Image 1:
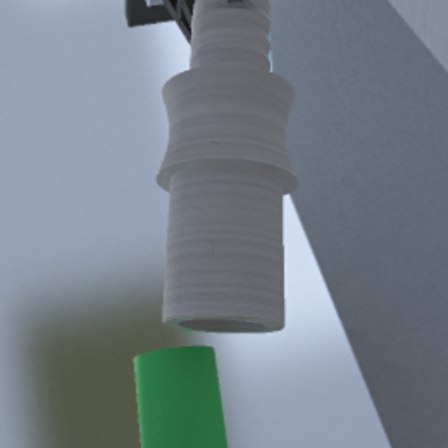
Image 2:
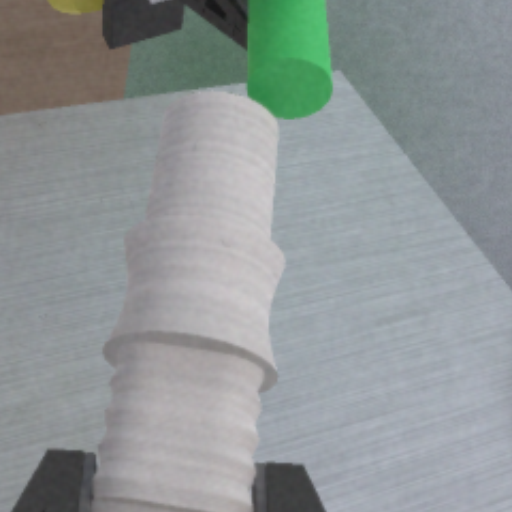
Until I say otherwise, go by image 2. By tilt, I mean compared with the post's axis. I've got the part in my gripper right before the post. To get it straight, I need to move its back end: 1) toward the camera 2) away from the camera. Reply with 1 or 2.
1
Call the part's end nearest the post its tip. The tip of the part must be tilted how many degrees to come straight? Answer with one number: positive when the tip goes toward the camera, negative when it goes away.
-9°
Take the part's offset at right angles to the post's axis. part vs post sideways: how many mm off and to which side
10.0 mm, left
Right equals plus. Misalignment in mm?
-10.0 mm
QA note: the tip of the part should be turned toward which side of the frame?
Left
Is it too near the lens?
No
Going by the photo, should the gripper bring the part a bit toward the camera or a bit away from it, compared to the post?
A bit toward the camera, 5.9 mm.
